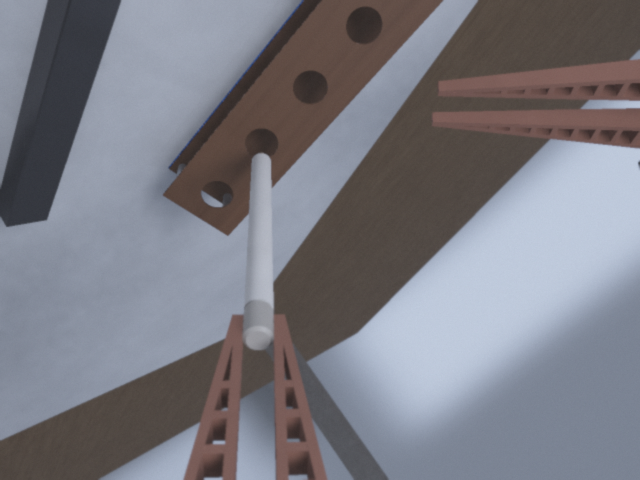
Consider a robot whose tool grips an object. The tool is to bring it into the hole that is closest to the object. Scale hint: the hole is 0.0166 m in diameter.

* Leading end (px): (261, 152)
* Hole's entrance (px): (261, 143)
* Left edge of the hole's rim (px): (244, 144)
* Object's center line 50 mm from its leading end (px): (260, 199)
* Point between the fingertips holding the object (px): (258, 322)
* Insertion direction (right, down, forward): [-0.11, -0.56, 0.82]
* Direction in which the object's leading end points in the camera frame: [-0.08, -0.52, 0.85]
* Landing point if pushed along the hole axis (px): (261, 146)
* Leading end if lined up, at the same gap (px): (262, 149)
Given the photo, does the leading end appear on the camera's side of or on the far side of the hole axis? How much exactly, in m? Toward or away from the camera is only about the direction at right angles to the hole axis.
Far side, 0.002 m
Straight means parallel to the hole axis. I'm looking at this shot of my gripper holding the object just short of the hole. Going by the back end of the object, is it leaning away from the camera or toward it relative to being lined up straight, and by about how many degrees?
Toward the camera, 3°
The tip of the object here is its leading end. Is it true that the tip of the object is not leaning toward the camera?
Yes
